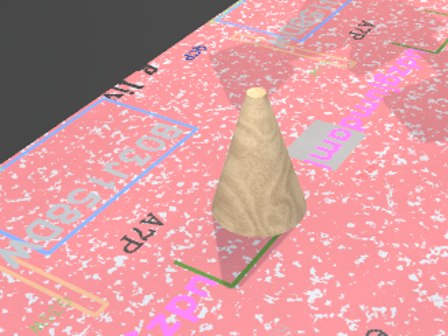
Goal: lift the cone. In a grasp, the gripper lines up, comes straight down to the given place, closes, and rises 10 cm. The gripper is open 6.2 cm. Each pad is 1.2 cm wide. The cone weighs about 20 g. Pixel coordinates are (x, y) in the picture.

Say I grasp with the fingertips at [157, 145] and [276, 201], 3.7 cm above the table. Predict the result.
The fingers miss it, and close on air.
